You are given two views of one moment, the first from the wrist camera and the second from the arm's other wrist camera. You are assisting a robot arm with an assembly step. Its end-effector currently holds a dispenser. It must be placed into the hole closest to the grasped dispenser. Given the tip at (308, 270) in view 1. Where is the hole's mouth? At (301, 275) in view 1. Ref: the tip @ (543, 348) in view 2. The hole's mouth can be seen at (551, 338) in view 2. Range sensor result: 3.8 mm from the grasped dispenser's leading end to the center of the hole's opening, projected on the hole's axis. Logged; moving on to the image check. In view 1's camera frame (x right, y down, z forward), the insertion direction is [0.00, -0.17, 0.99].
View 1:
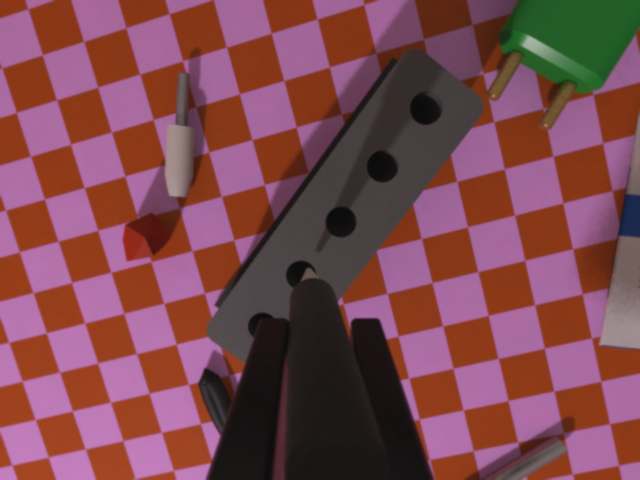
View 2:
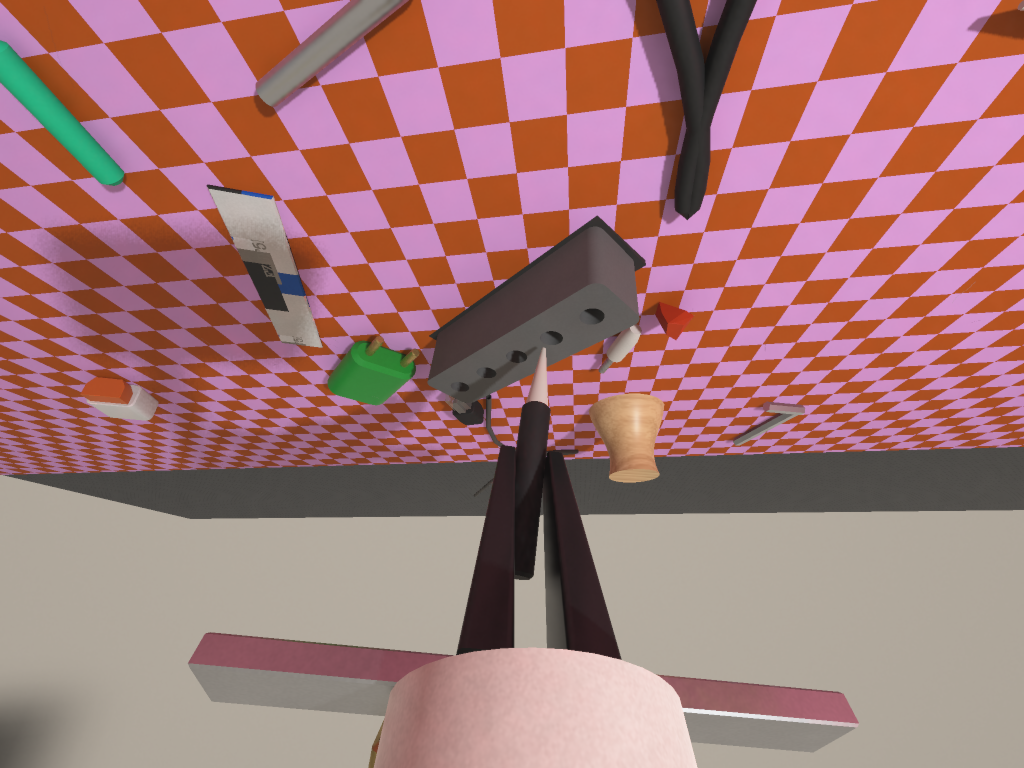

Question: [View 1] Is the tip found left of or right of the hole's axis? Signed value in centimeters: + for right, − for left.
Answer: 0.2
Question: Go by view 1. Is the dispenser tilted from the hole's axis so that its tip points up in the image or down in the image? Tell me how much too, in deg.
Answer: 0 deg
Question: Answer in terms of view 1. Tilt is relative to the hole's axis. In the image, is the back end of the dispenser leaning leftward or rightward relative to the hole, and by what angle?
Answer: Rightward, 3°
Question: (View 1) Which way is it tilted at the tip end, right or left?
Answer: left
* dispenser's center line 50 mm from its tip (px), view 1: (318, 342)
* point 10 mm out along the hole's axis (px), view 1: (299, 284)
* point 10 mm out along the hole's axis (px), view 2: (550, 359)
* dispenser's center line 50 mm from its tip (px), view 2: (528, 470)
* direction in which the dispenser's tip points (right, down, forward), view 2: [0.14, -0.84, 0.53]
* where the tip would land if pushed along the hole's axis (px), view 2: (544, 341)
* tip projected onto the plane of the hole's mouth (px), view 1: (309, 267)
